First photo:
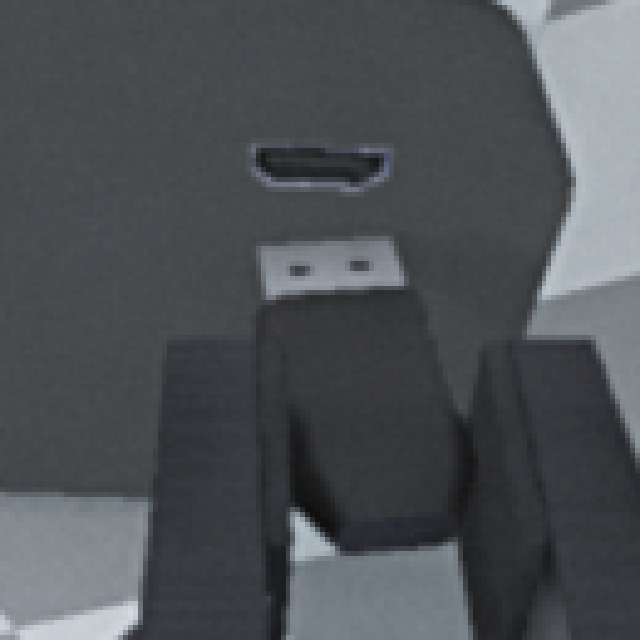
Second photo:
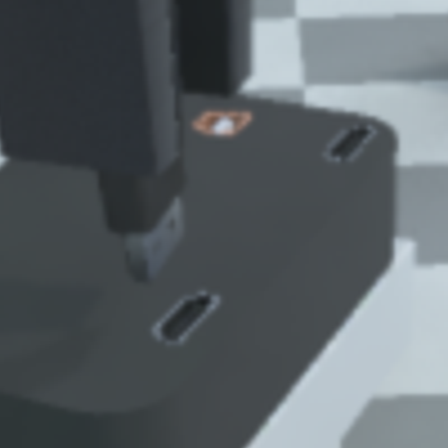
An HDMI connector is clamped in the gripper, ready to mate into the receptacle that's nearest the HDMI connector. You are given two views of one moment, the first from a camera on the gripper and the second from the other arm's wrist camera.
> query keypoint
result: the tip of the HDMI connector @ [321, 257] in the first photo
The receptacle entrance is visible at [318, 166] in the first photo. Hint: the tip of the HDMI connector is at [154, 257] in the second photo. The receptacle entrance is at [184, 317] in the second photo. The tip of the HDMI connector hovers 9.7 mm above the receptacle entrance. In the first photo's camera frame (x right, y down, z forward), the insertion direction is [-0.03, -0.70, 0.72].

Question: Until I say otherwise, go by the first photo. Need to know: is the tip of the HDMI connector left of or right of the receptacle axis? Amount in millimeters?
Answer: left, 1 mm

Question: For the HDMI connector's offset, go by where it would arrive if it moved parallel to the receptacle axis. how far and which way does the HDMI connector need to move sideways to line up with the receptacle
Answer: 1 mm right

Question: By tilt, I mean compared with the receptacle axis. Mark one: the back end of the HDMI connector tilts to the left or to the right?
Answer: right

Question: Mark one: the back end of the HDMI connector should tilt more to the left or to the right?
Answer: left

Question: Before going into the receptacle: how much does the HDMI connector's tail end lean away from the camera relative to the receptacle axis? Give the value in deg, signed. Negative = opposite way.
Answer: 1.1

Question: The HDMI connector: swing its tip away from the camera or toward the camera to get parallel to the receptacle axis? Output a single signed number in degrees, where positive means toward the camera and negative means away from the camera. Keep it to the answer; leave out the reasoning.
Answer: -1.1

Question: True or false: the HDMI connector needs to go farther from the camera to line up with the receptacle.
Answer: False
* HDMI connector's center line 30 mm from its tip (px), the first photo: [380, 475]
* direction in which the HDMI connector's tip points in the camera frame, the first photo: [-0.11, -0.70, 0.71]
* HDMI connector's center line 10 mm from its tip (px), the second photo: [145, 200]
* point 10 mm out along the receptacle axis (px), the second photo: [180, 260]
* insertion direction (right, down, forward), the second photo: [0.03, 0.75, 0.66]
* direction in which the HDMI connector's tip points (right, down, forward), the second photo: [0.07, 0.69, 0.72]
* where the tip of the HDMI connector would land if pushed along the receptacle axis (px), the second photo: [159, 312]
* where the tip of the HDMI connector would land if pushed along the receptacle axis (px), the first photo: [313, 198]
